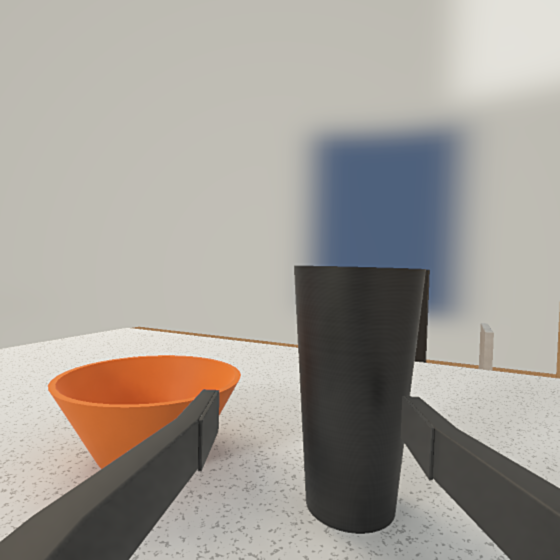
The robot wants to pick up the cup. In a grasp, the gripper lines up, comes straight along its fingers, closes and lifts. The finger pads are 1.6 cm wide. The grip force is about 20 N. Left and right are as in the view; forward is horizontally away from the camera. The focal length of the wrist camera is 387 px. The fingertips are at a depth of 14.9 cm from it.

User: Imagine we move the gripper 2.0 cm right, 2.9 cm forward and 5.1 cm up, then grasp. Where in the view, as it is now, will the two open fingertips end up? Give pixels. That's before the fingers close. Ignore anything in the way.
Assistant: (276, 278) and (430, 282)

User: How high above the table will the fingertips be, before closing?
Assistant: 10.7 cm

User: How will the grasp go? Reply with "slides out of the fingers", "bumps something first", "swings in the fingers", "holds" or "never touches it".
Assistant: holds

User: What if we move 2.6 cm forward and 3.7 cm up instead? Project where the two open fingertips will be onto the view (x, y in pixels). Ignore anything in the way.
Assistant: (230, 309) and (386, 313)

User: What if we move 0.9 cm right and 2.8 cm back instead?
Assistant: (234, 444) and (459, 452)

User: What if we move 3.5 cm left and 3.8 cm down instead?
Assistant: (126, 504) and (306, 511)

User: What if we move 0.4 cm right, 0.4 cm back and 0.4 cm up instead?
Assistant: (228, 405) and (415, 412)
